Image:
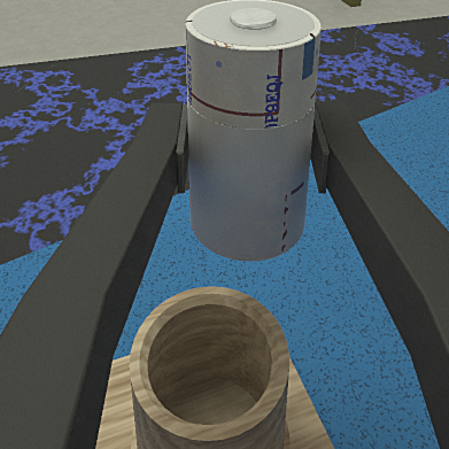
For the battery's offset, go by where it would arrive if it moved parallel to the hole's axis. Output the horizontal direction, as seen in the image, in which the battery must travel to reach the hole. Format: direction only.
left
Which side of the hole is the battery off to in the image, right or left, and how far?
Right, 10.1 mm
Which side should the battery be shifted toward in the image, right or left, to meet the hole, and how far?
Left, 10.1 mm
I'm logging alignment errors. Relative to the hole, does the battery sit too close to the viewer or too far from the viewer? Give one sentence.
It sits too far from the viewer.
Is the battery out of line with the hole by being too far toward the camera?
No
